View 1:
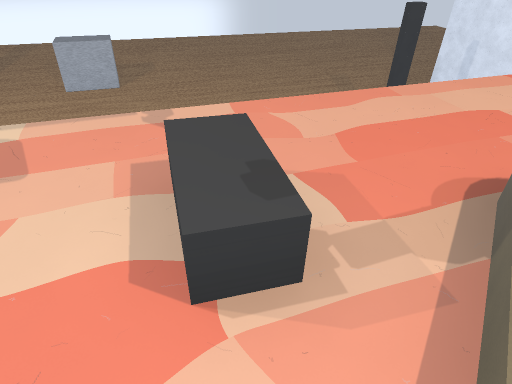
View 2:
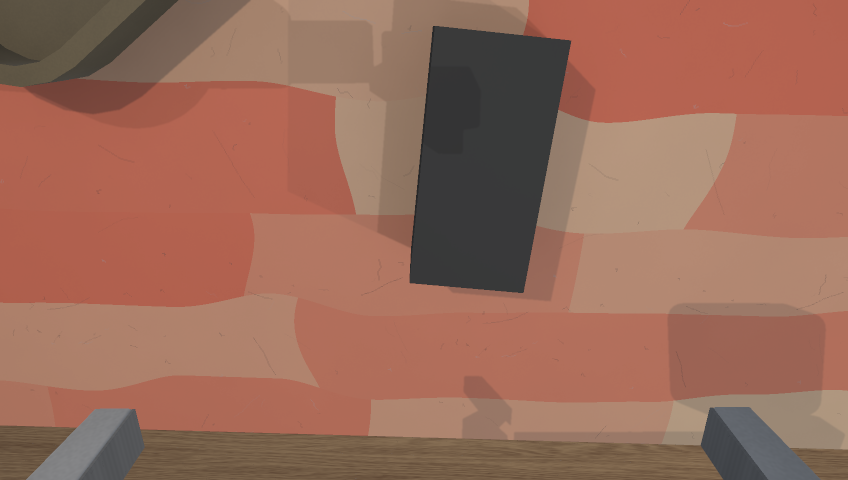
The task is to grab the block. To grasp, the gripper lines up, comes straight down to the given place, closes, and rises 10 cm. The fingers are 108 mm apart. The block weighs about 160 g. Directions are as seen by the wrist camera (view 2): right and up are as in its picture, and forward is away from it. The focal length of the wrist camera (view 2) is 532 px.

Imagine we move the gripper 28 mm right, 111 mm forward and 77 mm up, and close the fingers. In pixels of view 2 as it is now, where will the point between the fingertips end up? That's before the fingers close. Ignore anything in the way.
[493, 136]

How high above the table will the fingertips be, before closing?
21 mm

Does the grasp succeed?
Yes.

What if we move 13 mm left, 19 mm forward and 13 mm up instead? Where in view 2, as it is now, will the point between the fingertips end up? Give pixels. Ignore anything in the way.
[365, 340]

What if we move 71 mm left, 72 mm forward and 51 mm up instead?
[205, 194]

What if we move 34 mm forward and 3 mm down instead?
[423, 390]

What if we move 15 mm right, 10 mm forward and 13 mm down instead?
[496, 470]
